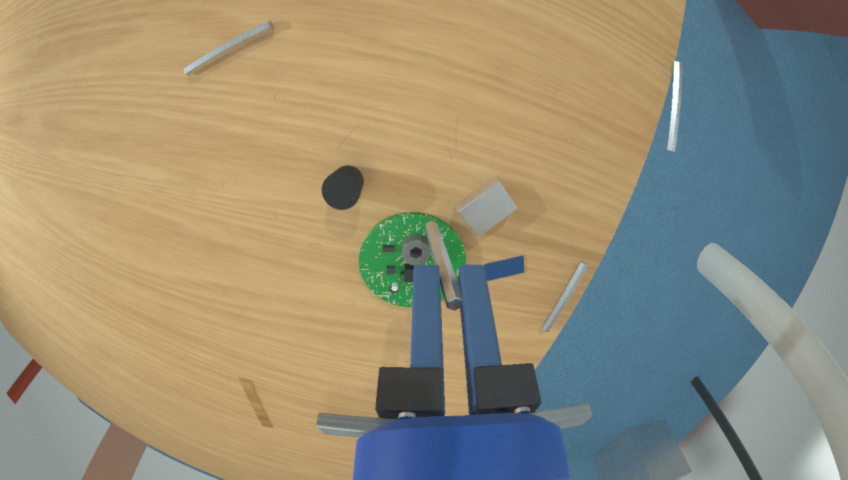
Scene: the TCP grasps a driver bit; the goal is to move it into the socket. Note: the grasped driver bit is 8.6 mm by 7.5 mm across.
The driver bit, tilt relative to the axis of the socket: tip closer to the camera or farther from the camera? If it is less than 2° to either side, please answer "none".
Closer

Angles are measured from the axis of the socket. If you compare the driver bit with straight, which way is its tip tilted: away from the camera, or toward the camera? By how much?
Toward the camera, 4 degrees

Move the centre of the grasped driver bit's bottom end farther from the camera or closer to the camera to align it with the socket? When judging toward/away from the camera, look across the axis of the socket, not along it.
Farther

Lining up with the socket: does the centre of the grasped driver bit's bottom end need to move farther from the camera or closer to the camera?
Farther

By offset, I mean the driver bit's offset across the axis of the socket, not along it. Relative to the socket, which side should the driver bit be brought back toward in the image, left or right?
Left

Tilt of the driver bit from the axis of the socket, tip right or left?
Left

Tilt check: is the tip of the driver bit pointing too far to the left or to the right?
left
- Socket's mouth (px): (416, 253)
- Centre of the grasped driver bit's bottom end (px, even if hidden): (431, 226)
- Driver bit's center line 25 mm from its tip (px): (437, 246)
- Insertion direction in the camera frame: [-0.03, -0.45, 0.89]
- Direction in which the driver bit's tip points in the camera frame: [-0.13, -0.50, 0.86]
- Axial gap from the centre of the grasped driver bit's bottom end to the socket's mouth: 1 mm
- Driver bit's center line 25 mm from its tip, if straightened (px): (433, 243)
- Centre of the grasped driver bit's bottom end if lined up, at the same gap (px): (416, 254)
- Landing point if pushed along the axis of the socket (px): (431, 225)
